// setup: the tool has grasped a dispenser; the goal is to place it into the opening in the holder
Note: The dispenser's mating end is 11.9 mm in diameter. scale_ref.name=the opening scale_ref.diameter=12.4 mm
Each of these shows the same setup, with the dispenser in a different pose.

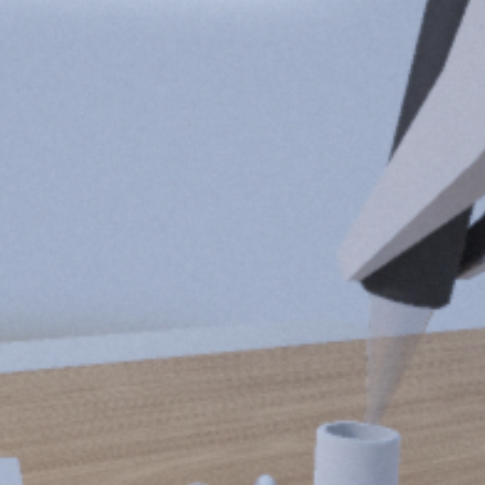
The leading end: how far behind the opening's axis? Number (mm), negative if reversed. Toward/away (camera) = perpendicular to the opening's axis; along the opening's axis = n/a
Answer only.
-4

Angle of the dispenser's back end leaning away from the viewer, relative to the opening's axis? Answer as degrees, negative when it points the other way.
-2

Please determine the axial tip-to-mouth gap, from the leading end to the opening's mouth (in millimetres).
3 mm

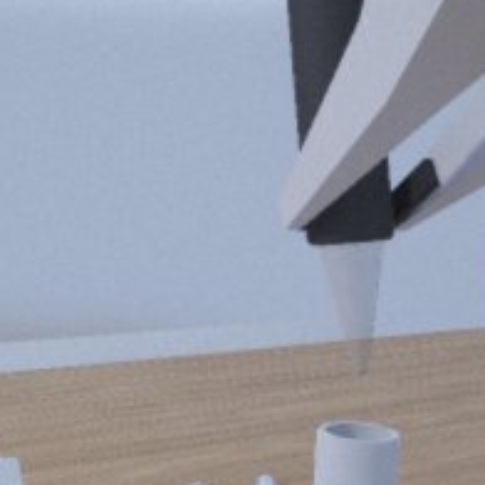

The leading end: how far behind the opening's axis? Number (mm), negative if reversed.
0

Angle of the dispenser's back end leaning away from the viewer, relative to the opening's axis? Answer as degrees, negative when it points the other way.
5

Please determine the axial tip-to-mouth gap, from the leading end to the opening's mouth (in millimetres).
11 mm

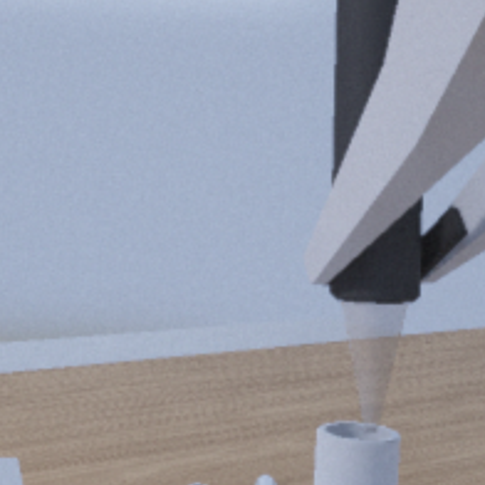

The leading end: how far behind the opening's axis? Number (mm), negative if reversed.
-3

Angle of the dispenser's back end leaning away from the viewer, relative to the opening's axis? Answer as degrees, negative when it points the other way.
2

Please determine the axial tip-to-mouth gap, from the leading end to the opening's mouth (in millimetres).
1 mm

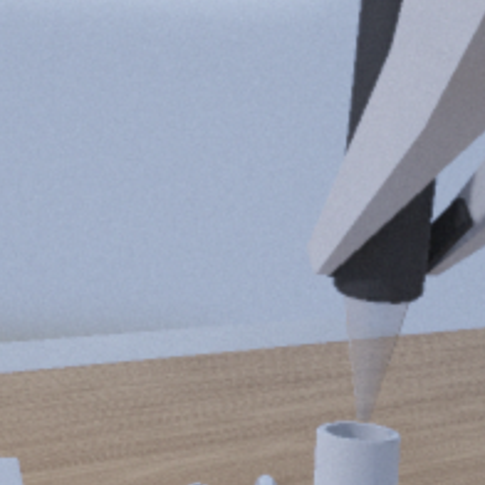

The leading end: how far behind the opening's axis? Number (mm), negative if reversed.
-1

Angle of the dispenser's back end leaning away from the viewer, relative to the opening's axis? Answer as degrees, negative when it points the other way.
-6

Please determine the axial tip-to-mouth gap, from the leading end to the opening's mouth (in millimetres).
3 mm

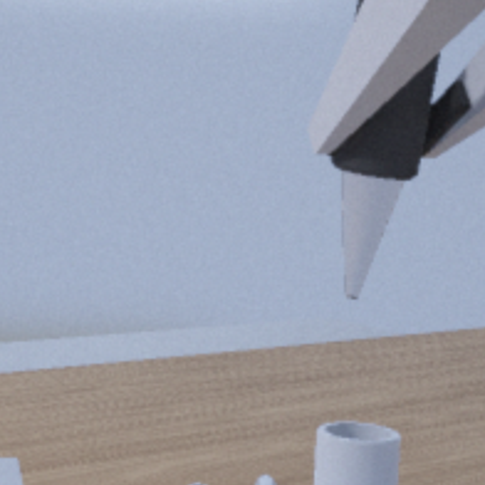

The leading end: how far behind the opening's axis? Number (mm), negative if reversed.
6

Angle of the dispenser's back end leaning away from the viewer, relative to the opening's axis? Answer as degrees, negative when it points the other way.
-5

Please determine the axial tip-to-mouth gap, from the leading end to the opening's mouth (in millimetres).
24 mm

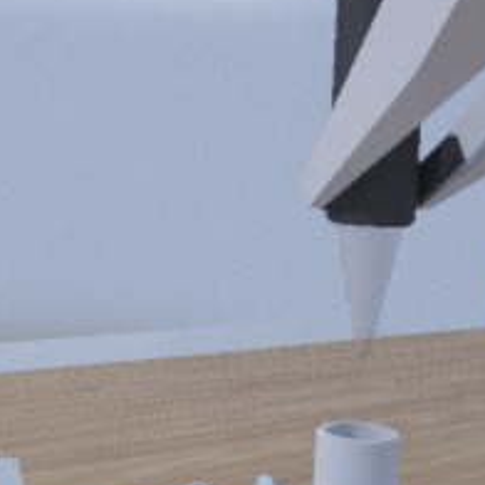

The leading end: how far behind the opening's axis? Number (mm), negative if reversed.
0

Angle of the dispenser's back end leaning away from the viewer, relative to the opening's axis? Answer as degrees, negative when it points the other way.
0

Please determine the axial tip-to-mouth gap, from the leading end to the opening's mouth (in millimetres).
15 mm
